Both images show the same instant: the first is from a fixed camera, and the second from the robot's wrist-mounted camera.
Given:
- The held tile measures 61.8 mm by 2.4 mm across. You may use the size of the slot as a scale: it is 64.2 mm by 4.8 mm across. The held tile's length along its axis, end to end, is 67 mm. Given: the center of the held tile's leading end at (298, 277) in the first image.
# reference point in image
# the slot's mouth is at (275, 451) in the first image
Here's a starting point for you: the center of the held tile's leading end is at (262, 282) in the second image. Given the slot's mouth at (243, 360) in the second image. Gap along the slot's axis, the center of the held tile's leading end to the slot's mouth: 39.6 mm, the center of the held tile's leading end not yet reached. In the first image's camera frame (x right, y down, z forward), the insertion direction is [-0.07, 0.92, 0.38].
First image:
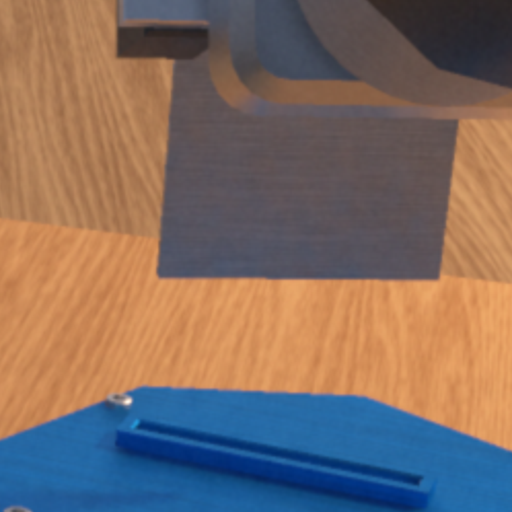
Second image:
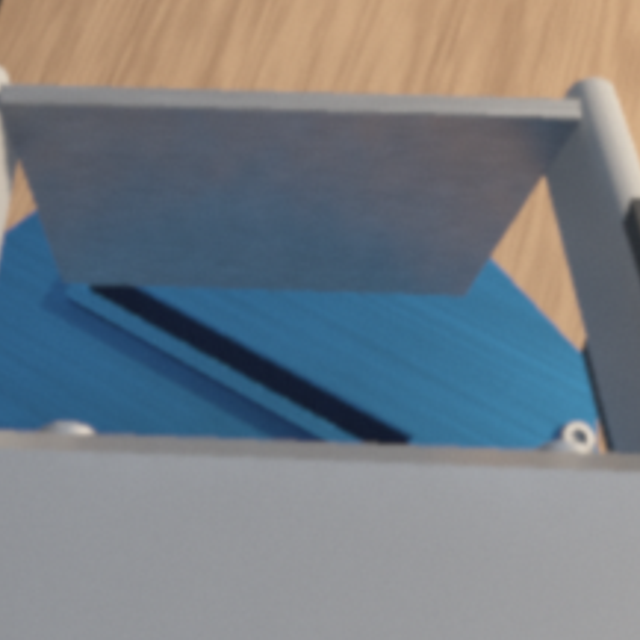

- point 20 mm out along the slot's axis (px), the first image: (285, 367)
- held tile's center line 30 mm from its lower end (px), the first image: (312, 144)
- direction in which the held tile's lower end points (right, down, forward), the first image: [-0.06, 0.92, 0.38]
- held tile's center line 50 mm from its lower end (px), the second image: (279, 160)
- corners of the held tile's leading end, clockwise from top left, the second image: (66, 268), (461, 281), (462, 296), (65, 283)
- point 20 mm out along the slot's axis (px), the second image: (248, 332)
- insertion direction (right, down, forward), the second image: [0.01, 0.45, 0.89]
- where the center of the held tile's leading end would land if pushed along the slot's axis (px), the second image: (251, 344)
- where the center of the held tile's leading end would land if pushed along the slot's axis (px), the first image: (279, 446)

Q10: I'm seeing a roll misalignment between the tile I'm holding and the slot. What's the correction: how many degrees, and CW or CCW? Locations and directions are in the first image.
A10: 27° CW

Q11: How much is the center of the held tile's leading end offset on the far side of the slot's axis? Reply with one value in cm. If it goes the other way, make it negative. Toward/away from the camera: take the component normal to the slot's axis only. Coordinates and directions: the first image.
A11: 0.33
